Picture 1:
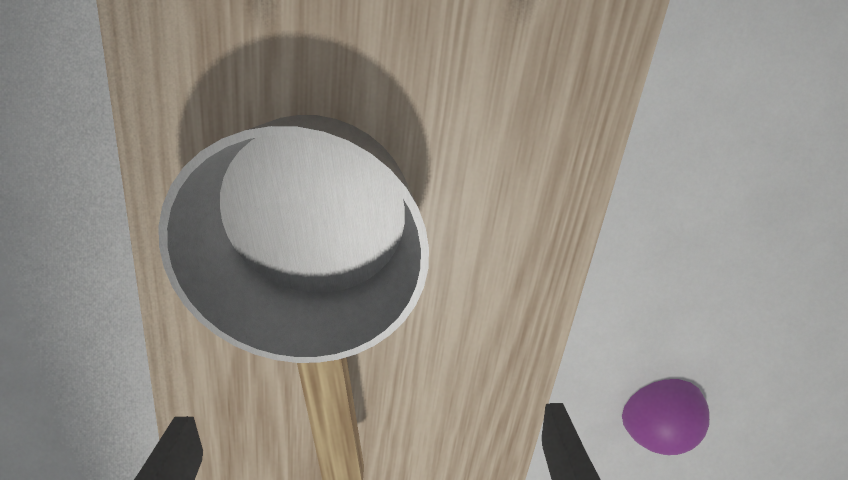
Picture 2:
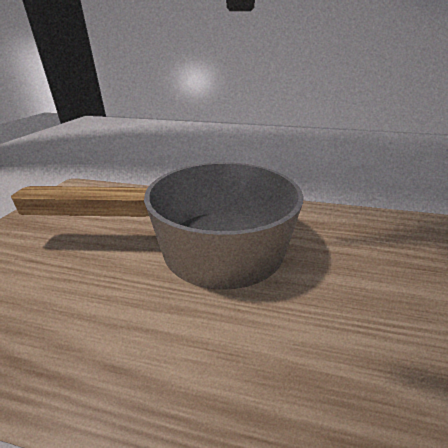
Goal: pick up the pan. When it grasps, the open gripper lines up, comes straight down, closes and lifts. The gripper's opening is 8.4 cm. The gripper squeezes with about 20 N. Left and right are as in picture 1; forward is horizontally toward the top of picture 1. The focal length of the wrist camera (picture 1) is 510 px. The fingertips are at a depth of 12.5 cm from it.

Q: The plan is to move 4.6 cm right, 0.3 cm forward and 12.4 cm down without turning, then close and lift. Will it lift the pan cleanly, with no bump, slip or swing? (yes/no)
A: yes

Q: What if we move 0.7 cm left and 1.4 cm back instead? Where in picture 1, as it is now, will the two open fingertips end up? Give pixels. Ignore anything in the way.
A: (179, 474) and (509, 461)

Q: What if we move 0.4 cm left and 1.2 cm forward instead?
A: (170, 398) and (530, 385)

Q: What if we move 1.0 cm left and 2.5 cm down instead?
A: (195, 366) and (488, 356)

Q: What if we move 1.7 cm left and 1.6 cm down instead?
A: (156, 390) and (468, 380)
